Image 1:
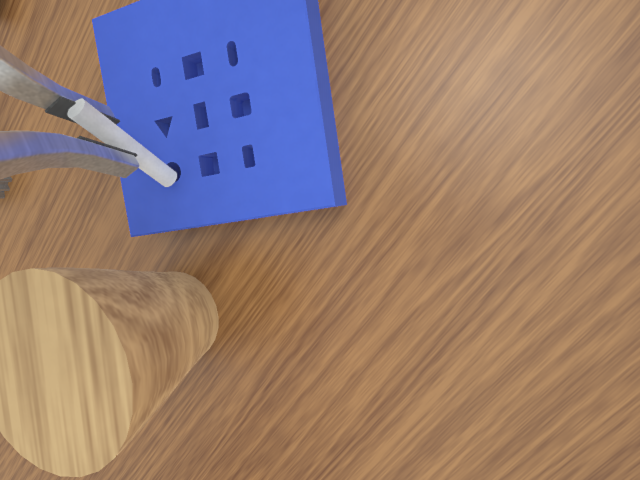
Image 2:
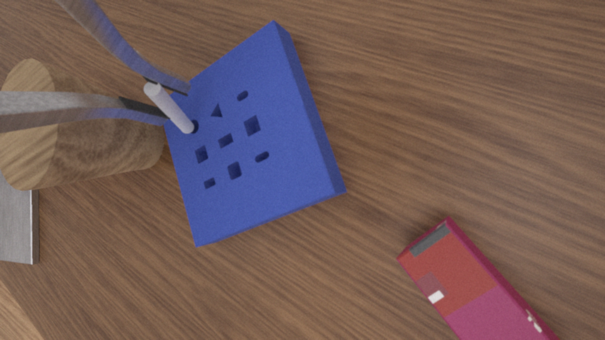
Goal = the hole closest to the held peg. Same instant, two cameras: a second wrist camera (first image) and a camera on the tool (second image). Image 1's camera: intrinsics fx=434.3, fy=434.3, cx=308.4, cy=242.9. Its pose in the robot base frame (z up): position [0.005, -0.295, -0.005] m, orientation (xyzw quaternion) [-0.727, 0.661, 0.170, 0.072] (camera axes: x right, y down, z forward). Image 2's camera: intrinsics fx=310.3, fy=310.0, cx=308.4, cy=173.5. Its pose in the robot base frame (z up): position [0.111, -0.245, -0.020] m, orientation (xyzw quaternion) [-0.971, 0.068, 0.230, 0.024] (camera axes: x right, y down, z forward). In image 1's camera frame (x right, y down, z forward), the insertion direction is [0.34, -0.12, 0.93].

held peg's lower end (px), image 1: [169, 178]
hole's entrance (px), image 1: [172, 172]
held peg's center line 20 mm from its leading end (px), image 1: [121, 142]
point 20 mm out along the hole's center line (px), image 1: [127, 169]
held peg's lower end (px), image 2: [187, 127]
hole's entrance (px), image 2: [193, 126]
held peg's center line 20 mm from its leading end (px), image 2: [169, 107]
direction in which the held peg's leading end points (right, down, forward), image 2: [-0.02, 0.25, 0.97]
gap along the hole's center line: 1.6 mm
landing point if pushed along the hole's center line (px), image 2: [190, 128]
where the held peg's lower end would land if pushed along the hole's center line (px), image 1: [172, 179]
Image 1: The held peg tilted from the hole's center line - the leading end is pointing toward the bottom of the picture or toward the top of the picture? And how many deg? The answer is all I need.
29 deg down
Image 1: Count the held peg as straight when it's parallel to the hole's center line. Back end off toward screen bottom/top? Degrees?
Toward screen top, 29°
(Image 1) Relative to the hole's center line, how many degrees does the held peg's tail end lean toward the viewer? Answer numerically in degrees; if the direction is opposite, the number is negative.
-10
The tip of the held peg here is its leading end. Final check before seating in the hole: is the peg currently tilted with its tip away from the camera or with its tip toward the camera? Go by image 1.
It is tilted with its tip 10° toward the camera.
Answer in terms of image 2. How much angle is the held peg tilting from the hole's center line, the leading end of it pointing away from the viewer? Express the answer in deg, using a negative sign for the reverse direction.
25
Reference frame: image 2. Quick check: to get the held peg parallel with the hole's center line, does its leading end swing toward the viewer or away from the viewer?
toward
